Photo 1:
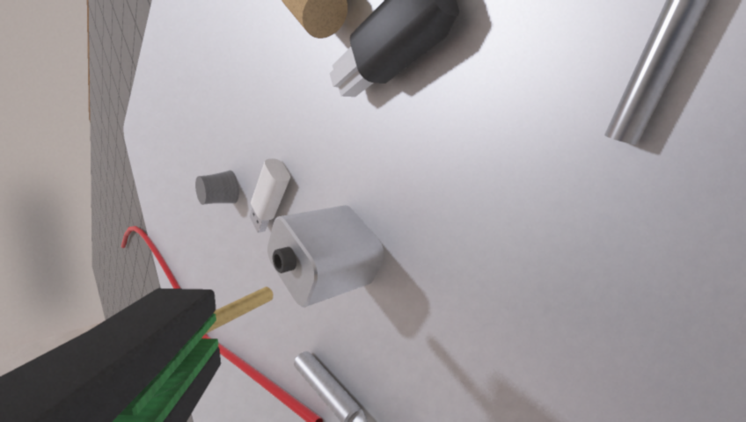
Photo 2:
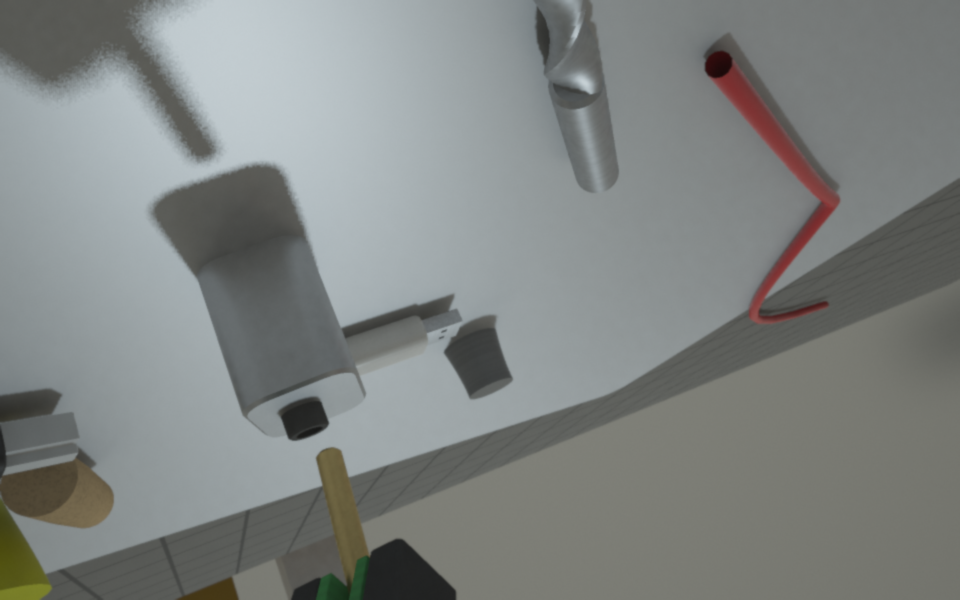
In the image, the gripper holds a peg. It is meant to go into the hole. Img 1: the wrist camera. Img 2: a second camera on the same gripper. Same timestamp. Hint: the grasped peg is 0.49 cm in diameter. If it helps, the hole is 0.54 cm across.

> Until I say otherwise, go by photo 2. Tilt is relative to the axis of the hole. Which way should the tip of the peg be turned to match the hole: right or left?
Left
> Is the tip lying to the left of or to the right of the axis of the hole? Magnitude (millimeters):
2 mm right
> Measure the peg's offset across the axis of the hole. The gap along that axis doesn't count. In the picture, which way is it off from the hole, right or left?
right
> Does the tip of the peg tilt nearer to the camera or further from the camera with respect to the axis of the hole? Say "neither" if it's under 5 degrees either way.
further
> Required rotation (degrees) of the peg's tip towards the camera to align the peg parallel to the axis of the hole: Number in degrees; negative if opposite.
12
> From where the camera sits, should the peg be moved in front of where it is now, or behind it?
behind
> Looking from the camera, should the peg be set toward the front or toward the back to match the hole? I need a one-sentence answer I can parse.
It should be set toward the back.
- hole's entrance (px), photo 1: [277, 261]
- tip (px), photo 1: [269, 292]
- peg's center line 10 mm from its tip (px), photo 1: [243, 305]
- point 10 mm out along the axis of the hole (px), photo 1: [249, 268]
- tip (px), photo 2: [327, 451]
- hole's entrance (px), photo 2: [309, 432]
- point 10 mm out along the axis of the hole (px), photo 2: [326, 479]
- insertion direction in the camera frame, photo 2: [-0.40, -0.86, 0.31]
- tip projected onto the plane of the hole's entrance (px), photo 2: [315, 417]
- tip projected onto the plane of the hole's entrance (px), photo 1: [288, 286]
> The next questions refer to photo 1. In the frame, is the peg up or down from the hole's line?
It's down from the line in the frame.
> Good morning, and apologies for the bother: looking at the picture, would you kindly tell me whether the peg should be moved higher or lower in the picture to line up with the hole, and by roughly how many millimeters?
Higher, by 9 mm
